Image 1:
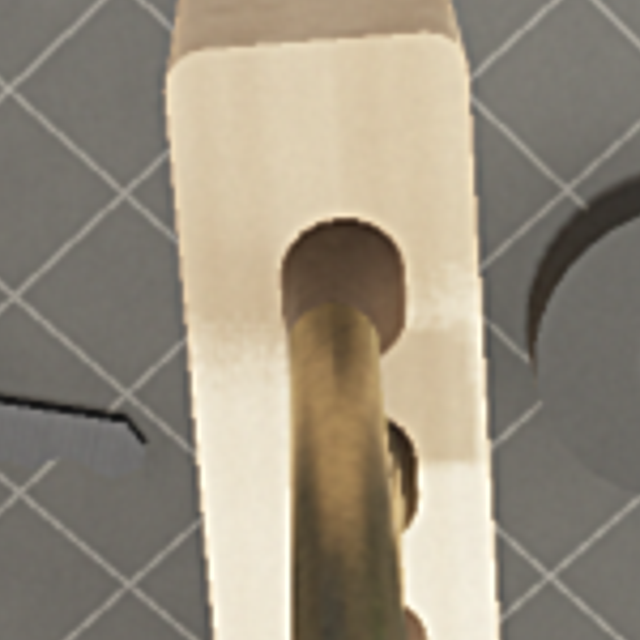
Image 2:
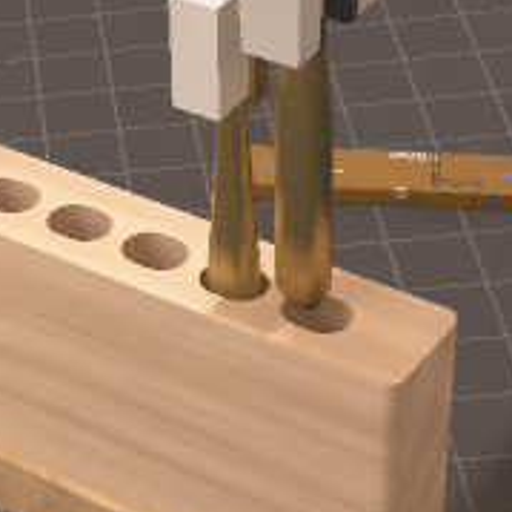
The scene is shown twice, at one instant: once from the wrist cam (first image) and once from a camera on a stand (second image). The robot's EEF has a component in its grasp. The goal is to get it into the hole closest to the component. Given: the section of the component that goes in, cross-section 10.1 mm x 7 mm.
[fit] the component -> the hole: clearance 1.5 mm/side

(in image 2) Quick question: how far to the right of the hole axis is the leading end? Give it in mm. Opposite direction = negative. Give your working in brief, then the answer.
Leading end at (303, 301), hole at (317, 312)
Gap along the axis ≈ 0.2 mm
Pushed straight in, it lands at (303, 302)
Its miss has a component of 14.2 px to the left
Scale that way ≈ 5.81 px/mm
Offset = 14.2 / 5.81 = 2.4 mm
=> -2.4

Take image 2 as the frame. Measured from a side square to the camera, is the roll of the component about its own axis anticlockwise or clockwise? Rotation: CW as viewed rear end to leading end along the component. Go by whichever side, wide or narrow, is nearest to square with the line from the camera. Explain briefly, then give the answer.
Across its leading end, its midline runs from (288, 295) to (318, 306)
Square to the camera, that would run from (285, 301) to (320, 301)
So it's rolled about 31° clockwise
=> Clockwise

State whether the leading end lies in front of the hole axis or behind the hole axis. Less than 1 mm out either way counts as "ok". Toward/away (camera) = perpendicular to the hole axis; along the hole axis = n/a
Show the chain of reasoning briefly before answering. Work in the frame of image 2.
Image 2: leading end at (303, 301), hole at (317, 312)
Image 1: leading end at (332, 335), hole at (344, 293)
Let g be the gap along the axis, d the offset away from image 2's camera, and s the offset to the right in image 2
s ≈ -2.4 mm
In image 2 it looks 1.9 mm out along the axis: 0.78 g + 0.63 d = 1.9
In image 1 it looks -1.1 mm across the axis (right is positive): -0.86 d - 0.51 s = -1.1
Solving: g = 0.3 mm, d = 2.7 mm
=> Behind

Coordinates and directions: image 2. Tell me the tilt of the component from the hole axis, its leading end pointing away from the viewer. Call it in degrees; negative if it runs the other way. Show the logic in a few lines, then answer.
Leading end at (303, 301)
30 mm back along its center line: (303, 159)
If it were straight, that would be at (305, 160)
The difference has a component of 0.7 px away from the viewer
At about 3.46 px/mm, that's 0.7 / 3.46 = 0.2 mm
Its rear end leans asin(0.2 / 30) = 0° that way
=> 0

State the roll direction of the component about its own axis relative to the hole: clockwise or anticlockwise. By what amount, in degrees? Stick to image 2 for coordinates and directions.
0 deg
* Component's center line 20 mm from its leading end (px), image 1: (341, 493)
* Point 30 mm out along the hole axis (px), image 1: (360, 535)
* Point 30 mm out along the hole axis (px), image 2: (319, 170)
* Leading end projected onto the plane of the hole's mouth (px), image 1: (332, 334)

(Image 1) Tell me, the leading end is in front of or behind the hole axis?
Behind
